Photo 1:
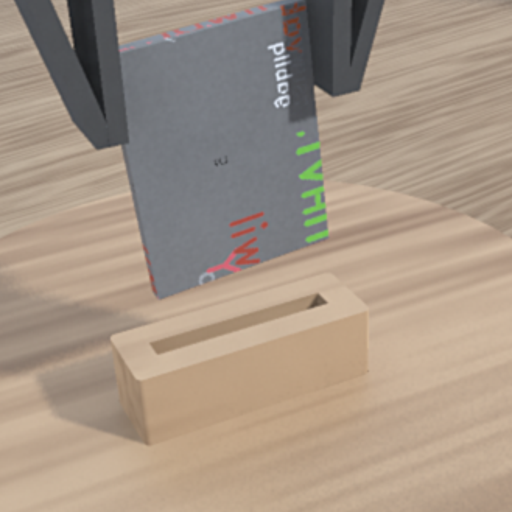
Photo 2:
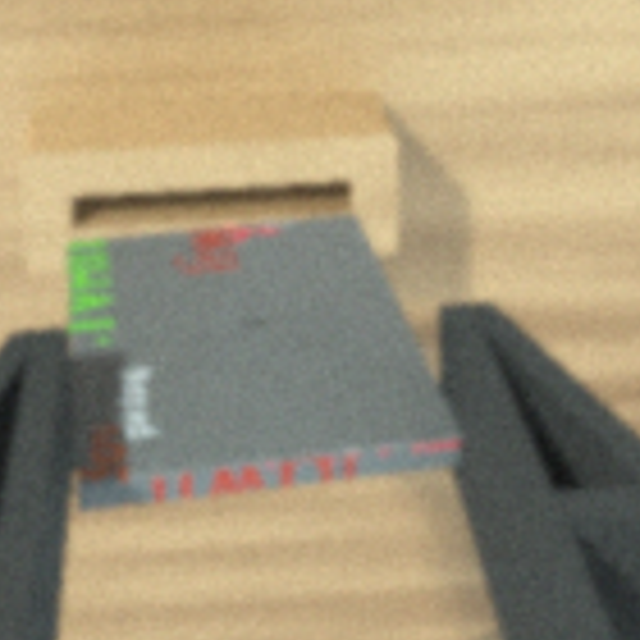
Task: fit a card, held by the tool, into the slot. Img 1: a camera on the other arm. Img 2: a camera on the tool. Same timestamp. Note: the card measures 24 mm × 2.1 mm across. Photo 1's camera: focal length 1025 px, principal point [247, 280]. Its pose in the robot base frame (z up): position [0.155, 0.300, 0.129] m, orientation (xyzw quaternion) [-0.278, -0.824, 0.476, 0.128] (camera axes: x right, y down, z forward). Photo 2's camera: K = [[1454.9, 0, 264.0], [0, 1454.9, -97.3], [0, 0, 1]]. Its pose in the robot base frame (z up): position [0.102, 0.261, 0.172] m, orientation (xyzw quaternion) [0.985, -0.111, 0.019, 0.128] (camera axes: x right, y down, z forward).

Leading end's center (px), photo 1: [242, 265]
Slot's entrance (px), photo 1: [240, 322]
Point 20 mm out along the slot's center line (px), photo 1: [231, 187]
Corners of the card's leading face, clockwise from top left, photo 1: [152, 293], [321, 232], [329, 239], [158, 301]
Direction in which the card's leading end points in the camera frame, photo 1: [0.13, 0.83, 0.55]
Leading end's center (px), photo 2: [213, 238]
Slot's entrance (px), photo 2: [211, 204]
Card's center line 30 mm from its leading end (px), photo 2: [268, 456]
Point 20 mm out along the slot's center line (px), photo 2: [219, 322]
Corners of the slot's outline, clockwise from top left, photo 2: [69, 196], [351, 180], [351, 212], [71, 228]
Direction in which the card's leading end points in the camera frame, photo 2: [-0.15, -0.23, 0.96]
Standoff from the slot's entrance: 10 mm
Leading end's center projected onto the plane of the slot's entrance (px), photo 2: [210, 186]
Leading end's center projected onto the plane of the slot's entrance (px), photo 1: [246, 328]
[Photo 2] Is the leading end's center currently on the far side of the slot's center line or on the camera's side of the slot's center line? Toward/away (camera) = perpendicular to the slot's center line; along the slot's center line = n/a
Camera's side
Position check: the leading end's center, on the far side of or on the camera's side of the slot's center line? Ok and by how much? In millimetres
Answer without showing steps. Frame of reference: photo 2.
Camera's side, 2 mm
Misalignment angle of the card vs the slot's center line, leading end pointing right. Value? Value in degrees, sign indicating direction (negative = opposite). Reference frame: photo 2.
-4.8
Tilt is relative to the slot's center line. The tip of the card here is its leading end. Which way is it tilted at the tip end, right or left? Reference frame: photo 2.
left
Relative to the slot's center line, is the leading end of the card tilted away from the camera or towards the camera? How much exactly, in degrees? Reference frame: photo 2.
Away, 0.4 deg
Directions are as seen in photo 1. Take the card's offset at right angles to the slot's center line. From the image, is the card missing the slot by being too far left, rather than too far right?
No
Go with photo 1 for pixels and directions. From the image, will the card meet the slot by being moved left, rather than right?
Yes
